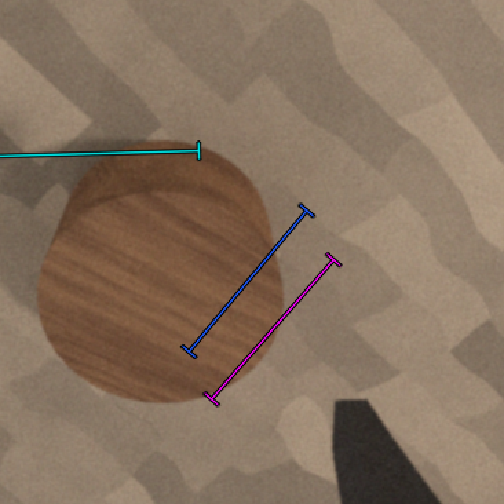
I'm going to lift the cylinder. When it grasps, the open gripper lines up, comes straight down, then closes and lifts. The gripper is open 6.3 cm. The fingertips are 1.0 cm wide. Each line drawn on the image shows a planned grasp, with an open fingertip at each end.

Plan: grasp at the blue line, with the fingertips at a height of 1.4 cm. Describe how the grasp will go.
A finger hits the cylinder on the way in.
